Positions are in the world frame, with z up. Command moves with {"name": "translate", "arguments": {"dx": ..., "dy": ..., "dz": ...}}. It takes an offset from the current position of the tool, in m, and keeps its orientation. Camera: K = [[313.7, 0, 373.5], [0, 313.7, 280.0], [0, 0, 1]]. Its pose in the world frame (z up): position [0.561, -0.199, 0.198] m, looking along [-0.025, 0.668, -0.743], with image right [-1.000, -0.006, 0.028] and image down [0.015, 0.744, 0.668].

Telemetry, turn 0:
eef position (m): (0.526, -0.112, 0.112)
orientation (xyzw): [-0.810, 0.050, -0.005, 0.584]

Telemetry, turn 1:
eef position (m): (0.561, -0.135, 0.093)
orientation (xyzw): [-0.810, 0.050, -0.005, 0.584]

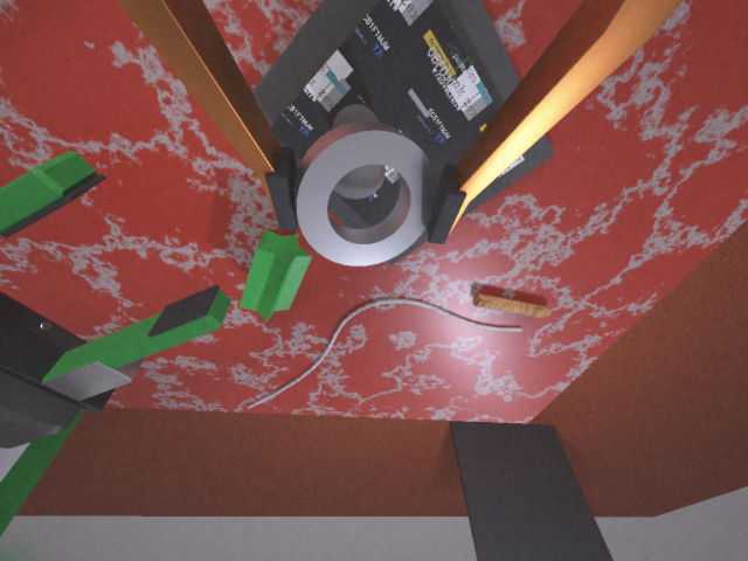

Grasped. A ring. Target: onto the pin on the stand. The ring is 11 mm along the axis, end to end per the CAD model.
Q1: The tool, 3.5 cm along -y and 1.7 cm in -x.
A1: {"name": "translate", "arguments": {"dx": -0.017, "dy": -0.035, "dz": 0.000}}
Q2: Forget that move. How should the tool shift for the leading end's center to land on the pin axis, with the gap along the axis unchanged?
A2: {"name": "translate", "arguments": {"dx": 0.003, "dy": -0.002, "dz": 0.000}}
